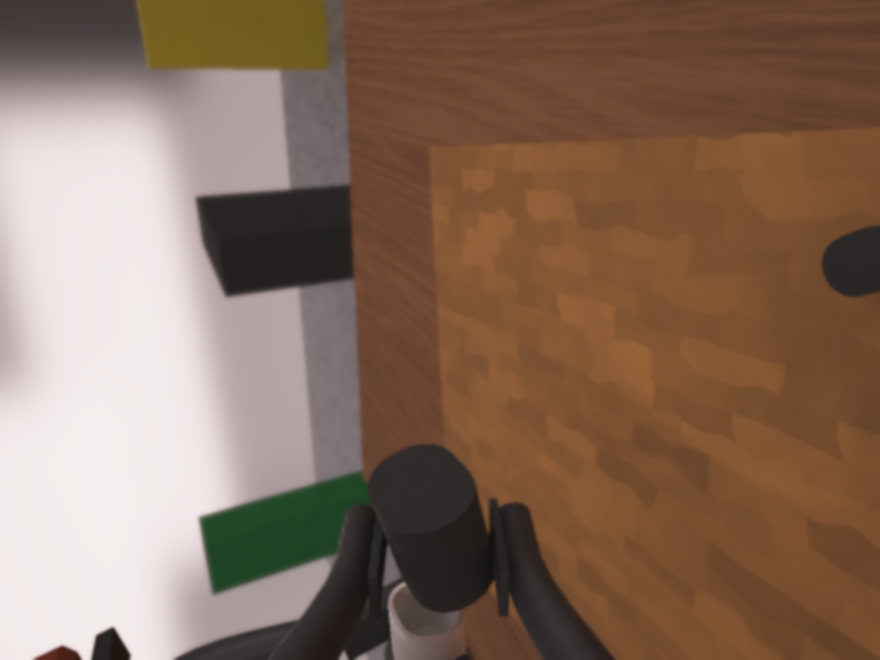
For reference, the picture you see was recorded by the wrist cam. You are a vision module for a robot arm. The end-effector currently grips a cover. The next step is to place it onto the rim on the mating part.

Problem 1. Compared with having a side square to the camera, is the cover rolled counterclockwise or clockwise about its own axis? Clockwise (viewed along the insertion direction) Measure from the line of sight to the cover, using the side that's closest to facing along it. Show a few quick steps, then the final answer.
Across its leading end, its midline runs from (407, 587) to (481, 540)
Square to the camera, that would run from (404, 579) to (486, 548)
So it's rolled about 15° counterclockwise
Answer: Counterclockwise

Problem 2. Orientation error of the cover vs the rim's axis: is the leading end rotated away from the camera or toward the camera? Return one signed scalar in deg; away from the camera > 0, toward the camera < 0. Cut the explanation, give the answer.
15

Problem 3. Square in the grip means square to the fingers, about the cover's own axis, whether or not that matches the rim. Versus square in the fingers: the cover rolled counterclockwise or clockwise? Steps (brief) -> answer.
Across its leading end, its midline runs from (407, 587) to (481, 540)
Square in the fingers, that would run from (403, 569) to (488, 557)
So it's rolled about 29° counterclockwise
Answer: Counterclockwise

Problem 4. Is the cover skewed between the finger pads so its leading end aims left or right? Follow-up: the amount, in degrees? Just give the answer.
12° right

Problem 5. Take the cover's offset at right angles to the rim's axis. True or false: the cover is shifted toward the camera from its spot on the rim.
True

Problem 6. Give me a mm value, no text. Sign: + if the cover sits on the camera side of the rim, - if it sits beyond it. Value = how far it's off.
4.5

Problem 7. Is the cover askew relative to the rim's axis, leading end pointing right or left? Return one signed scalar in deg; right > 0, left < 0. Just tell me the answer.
10

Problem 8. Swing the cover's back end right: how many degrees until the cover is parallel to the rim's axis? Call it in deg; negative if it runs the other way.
10

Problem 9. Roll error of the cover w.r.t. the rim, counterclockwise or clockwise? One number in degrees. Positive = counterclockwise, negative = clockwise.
5

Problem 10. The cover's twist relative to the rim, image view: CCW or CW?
CCW
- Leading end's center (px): (445, 563)
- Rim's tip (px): (425, 606)
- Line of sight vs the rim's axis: 49°
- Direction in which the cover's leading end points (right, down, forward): [0.21, 0.83, 0.51]
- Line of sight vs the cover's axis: 38°
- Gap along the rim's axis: 15.5 mm
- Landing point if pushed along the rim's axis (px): (449, 617)
